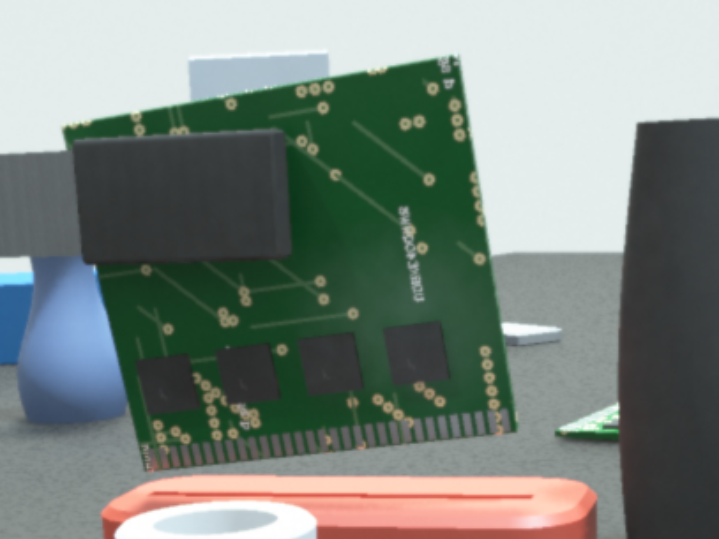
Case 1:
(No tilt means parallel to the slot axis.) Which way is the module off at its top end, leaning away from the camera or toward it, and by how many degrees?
Toward the camera, 6°
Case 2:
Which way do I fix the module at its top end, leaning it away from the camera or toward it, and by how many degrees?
Away from the camera, 6°
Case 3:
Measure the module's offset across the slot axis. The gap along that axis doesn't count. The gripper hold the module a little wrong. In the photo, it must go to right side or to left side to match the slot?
Right side
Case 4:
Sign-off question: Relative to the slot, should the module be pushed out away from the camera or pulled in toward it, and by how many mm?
Out away from the camera, 2.4 mm
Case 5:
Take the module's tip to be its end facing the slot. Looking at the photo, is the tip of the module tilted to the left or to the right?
To the right.
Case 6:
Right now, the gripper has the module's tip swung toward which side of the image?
Right
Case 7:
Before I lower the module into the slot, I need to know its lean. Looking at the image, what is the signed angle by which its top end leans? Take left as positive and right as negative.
8°
